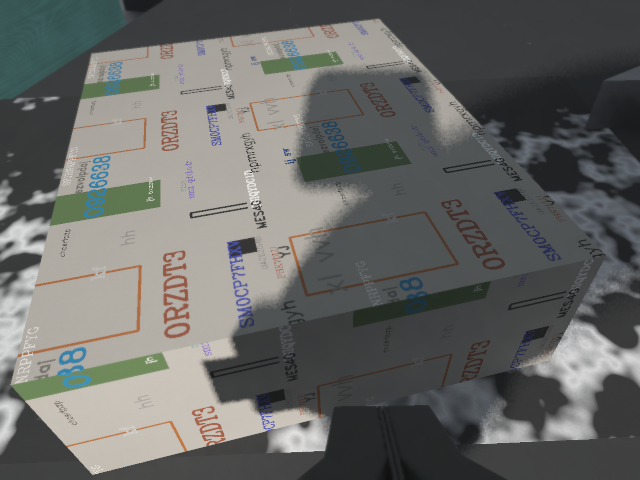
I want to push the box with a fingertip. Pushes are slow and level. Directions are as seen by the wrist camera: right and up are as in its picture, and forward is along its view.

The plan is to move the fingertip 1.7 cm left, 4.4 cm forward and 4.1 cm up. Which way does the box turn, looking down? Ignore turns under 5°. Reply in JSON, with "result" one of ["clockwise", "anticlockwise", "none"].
{"result": "none"}
